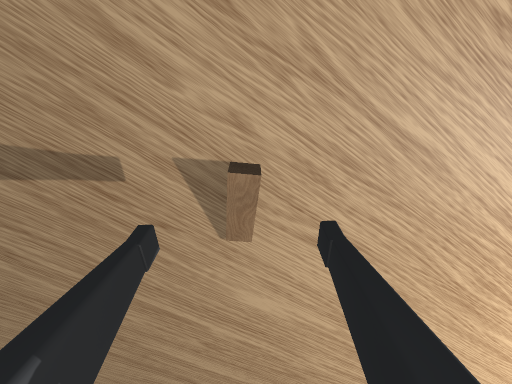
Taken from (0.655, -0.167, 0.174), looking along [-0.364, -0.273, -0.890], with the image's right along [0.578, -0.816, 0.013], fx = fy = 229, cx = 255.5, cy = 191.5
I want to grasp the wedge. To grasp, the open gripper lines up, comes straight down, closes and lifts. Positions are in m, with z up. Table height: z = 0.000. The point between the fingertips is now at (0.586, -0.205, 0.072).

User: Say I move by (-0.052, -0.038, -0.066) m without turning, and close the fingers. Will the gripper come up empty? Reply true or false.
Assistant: true

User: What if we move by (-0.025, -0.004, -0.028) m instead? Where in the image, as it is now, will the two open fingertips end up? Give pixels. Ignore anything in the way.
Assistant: (162, 237) and (288, 235)

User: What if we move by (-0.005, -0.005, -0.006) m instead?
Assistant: (166, 239) and (316, 236)
